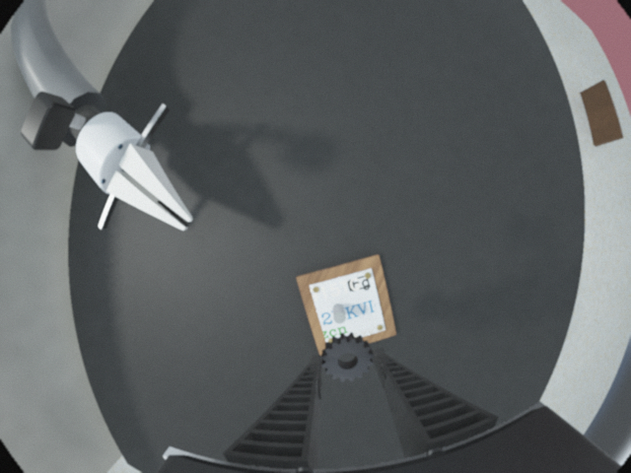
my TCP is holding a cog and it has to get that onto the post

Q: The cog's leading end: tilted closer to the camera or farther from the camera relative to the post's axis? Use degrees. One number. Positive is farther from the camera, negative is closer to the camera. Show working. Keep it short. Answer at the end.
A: If it were straight, the cog would be seen about 30° from end-on
It's seen about 30° from end-on
Its rear end leans 30 - 30 = 0°
So: 0

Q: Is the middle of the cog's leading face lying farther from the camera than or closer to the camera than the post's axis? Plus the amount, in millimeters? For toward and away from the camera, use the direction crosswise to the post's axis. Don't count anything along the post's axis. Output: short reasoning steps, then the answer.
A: Leading end at x=346, y=353, post at x=339, y=317
Gap along the axis ≈ 67.0 mm
Pushed straight on, it lands at x=339, y=318
Its miss has a component of 0.1 px farther from the camera
Scale that way ≈ 1.01 px/mm
Offset = 0.1 / 1.01 = 0.1 mm
So: farther, 0.1 mm
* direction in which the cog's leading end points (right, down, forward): [0.02, -0.01, 1.00]
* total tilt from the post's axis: 0 degrees
